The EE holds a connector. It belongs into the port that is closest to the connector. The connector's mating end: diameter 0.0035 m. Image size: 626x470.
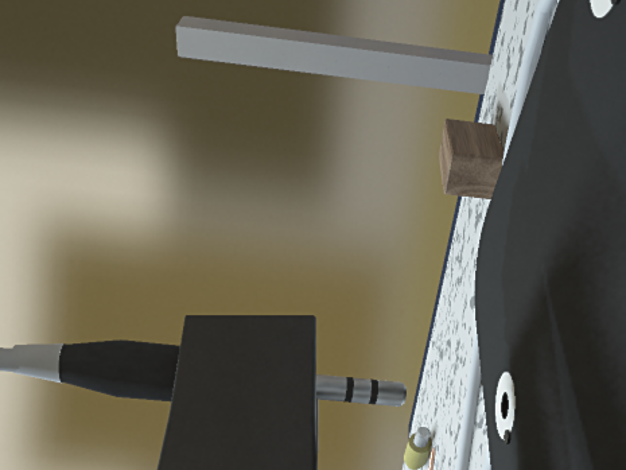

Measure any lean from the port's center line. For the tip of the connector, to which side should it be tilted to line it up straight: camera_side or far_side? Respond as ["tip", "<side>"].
["tip", "camera_side"]
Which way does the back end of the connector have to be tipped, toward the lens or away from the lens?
Away from the lens
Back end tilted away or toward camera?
toward
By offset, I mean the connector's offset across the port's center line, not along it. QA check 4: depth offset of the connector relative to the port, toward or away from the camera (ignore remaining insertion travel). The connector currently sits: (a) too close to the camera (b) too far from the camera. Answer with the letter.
b
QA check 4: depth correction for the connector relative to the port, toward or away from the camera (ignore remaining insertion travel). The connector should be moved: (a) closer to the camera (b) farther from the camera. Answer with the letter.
a
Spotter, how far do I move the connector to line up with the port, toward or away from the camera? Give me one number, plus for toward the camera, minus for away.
+4.1 mm
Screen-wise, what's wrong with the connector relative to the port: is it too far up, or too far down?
It's too far up on the screen.
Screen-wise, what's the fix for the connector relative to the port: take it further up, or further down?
Take it further down on the screen.
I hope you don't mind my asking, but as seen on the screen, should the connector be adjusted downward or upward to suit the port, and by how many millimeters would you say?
Downward, 1.2 mm
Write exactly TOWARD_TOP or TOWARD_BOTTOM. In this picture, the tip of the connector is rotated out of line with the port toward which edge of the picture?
TOWARD_BOTTOM
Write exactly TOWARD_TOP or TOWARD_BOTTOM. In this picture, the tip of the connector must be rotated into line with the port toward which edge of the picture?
TOWARD_TOP
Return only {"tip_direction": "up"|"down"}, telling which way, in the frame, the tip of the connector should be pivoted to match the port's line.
{"tip_direction": "up"}
